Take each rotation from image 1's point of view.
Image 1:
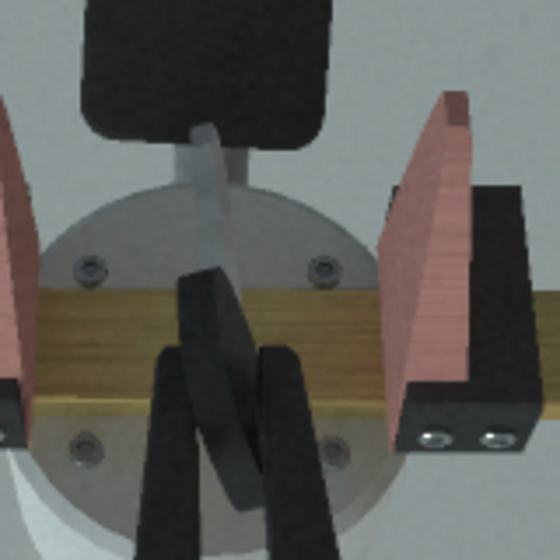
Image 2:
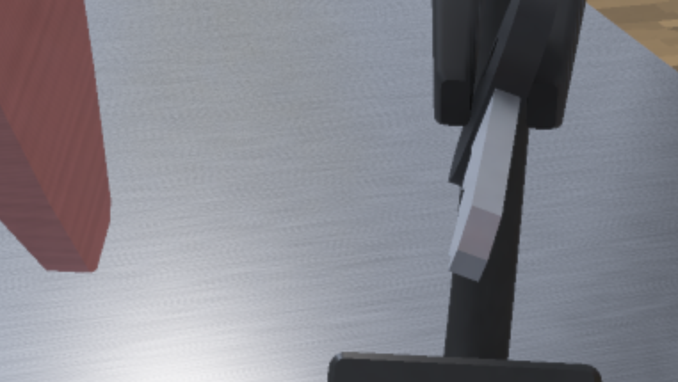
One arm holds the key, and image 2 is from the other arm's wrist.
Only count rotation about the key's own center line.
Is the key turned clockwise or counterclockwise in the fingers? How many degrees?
Counterclockwise, 18°
